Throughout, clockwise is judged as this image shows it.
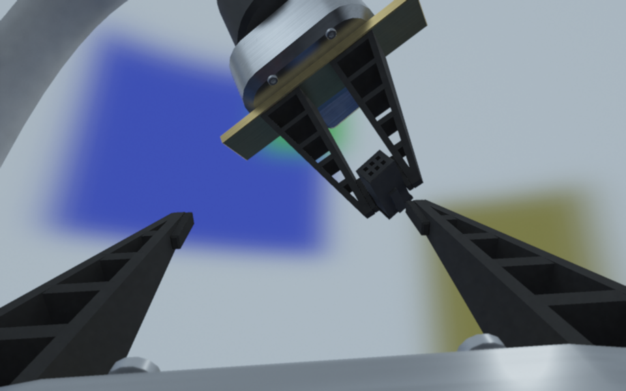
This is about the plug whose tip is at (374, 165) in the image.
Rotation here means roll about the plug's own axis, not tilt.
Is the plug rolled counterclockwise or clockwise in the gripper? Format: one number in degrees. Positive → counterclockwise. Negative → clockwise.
15
